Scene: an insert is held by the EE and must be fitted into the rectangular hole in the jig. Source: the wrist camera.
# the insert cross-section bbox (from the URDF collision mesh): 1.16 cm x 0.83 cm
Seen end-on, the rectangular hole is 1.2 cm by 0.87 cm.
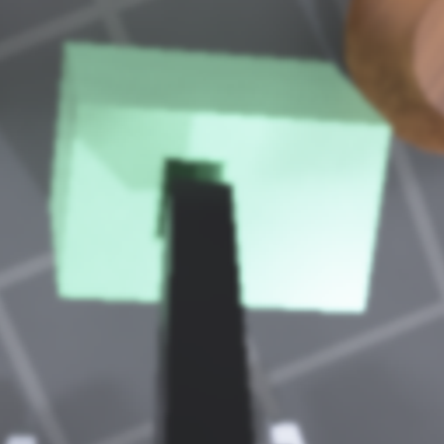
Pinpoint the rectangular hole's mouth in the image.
(190, 200)
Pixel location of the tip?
(196, 217)
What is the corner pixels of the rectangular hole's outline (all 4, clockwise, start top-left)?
(165, 158), (225, 162), (216, 241), (156, 238)
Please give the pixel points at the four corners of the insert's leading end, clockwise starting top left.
(175, 179), (227, 185), (217, 254), (166, 248)
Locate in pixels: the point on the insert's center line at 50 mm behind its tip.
(200, 427)
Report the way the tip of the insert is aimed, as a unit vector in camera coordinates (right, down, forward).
[0.00, -0.32, 0.95]
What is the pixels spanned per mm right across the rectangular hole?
7.1
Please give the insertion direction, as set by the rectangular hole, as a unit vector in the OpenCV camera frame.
[-0.13, -0.26, 0.96]
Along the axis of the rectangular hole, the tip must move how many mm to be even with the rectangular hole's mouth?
10.5 mm
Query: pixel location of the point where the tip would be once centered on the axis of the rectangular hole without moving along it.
(201, 227)
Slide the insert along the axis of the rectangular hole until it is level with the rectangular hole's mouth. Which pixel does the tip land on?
(186, 191)
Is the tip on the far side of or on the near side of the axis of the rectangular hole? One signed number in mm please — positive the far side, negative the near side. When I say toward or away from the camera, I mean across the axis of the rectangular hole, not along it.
-1.6
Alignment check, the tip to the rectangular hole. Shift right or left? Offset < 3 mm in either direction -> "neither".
neither
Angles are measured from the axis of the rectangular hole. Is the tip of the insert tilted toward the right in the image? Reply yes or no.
yes
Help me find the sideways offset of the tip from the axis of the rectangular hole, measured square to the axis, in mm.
1.6 mm
